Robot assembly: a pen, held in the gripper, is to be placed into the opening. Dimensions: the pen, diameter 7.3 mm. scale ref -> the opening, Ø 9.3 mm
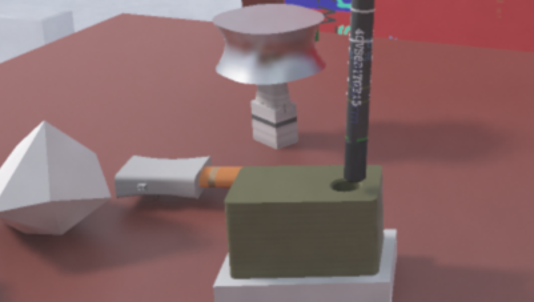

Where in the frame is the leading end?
(354, 179)
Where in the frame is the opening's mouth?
(346, 184)
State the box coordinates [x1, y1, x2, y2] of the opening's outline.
[331, 178, 360, 190]
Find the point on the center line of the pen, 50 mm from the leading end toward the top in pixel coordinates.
(361, 33)
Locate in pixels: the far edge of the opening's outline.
(346, 178)
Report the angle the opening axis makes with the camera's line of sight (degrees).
65 degrees
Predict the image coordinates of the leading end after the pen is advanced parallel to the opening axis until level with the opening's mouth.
(355, 189)
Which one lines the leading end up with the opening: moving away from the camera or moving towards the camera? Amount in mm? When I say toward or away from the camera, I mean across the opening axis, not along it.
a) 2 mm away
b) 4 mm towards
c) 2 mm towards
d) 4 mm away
d
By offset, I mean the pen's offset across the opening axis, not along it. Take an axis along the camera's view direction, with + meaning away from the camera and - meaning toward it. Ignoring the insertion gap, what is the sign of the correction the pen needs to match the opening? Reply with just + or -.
+
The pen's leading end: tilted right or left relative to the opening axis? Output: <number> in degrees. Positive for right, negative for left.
-4
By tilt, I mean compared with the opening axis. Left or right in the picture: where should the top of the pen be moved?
Left
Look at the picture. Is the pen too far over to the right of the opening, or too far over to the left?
right
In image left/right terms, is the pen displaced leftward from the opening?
No
